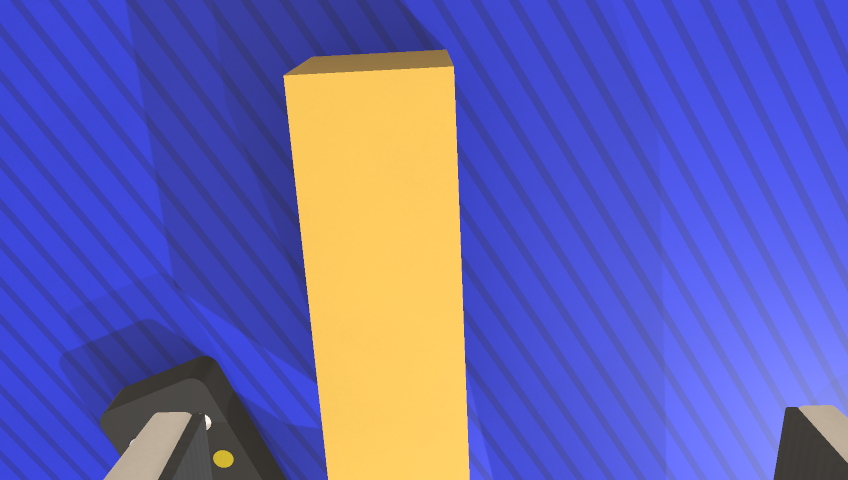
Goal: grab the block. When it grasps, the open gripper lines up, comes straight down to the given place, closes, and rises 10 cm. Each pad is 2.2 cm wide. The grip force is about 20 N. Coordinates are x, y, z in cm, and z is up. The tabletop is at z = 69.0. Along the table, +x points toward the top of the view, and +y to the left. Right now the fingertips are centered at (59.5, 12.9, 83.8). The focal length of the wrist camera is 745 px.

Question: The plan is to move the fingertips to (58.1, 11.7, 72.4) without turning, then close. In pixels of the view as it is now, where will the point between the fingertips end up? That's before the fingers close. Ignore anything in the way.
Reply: (496, 274)

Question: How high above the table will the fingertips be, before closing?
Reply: 3.4 cm

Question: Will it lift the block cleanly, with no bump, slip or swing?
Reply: No.
